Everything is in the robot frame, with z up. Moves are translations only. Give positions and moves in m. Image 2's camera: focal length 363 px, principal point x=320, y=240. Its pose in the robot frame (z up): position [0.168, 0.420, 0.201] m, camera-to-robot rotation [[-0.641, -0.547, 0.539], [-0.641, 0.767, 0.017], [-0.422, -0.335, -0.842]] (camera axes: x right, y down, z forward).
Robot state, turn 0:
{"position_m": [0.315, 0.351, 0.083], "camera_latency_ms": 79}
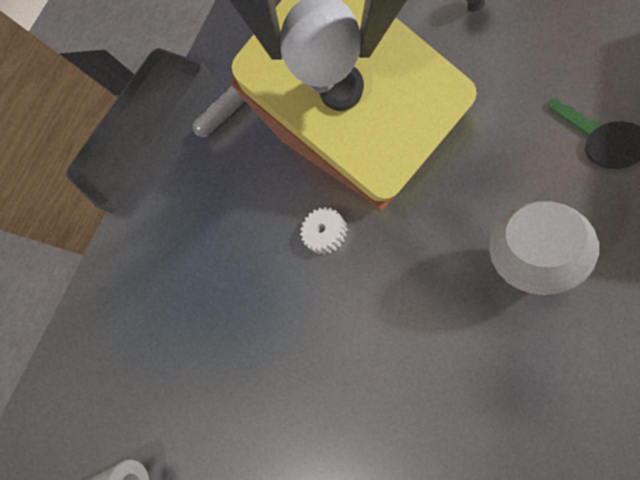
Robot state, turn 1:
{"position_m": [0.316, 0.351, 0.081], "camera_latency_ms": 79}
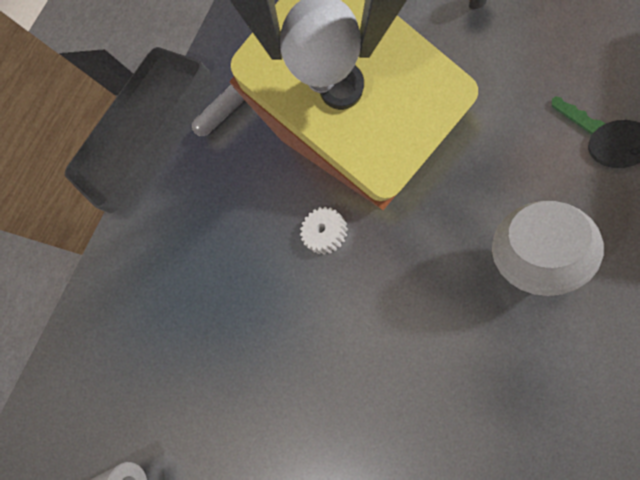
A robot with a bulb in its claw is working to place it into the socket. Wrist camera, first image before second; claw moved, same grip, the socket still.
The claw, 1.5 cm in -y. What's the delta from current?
[0.000, -0.015, 0.000]

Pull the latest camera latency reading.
79 ms
